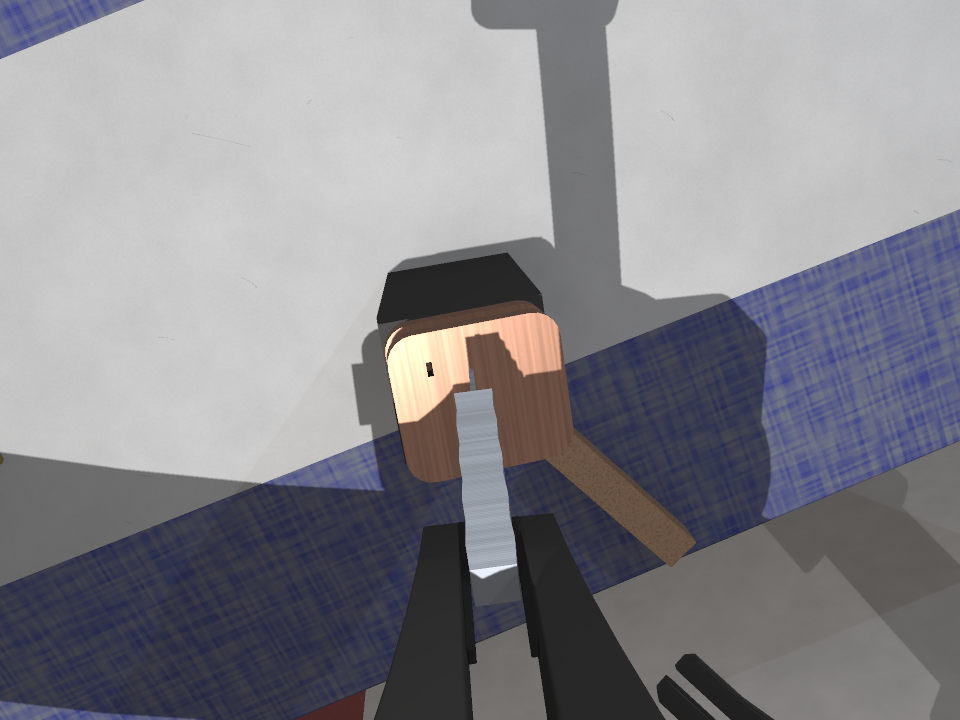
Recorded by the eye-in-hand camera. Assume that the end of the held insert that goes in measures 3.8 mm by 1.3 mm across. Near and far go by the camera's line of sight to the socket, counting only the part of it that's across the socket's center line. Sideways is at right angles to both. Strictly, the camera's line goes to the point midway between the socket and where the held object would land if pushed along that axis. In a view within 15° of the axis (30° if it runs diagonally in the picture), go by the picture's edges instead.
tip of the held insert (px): (471, 375)
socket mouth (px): (429, 369)
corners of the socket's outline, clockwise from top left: (425, 362), (431, 361), (434, 375), (428, 377)
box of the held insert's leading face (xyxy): [468, 368, 475, 382]
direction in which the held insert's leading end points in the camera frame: [-0.07, -0.50, 0.86]
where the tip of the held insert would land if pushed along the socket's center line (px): (456, 348)
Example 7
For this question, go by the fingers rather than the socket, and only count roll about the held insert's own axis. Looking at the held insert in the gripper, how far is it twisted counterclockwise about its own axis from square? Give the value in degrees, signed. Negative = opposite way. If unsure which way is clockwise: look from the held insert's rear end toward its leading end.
2
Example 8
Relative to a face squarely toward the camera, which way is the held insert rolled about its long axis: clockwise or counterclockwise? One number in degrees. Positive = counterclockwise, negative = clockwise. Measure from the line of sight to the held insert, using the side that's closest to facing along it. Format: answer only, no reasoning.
1
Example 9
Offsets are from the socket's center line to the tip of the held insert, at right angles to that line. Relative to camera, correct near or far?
Far
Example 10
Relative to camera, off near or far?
Near
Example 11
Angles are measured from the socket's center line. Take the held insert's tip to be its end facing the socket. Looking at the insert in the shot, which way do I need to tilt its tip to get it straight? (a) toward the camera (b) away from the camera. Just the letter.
b
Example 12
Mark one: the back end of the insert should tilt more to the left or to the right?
right
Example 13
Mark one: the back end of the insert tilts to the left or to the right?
left
